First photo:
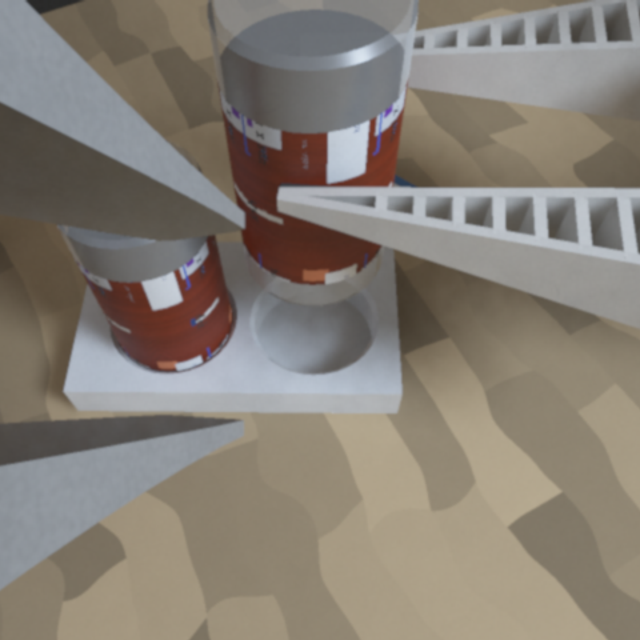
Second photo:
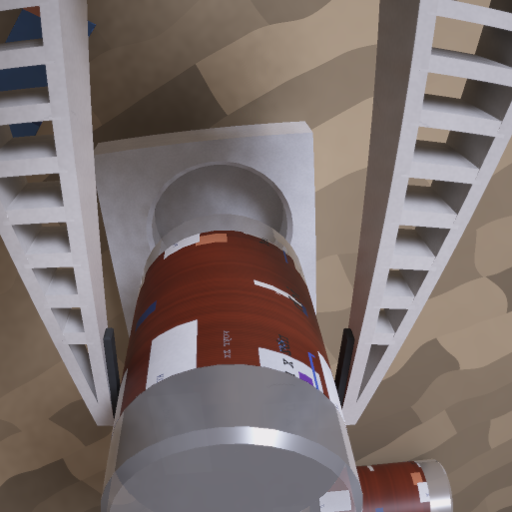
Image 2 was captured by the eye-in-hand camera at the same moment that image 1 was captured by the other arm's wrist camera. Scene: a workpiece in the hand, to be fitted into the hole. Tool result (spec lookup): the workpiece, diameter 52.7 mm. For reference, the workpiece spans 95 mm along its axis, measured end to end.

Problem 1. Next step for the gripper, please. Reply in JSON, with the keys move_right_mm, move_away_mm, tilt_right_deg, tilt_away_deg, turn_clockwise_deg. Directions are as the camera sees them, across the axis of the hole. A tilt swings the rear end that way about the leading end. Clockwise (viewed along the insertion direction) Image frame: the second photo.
{"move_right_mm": 0.0, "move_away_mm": 0.0, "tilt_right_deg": 0, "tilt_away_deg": 0, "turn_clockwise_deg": 0}
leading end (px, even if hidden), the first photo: (313, 253)
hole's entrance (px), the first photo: (314, 319)
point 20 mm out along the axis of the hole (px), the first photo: (314, 291)
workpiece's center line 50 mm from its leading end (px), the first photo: (313, 145)
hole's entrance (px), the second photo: (219, 231)
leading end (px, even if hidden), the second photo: (222, 286)
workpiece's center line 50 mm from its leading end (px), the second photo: (227, 383)
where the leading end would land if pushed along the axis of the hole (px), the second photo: (219, 231)
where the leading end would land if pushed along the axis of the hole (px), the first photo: (314, 319)
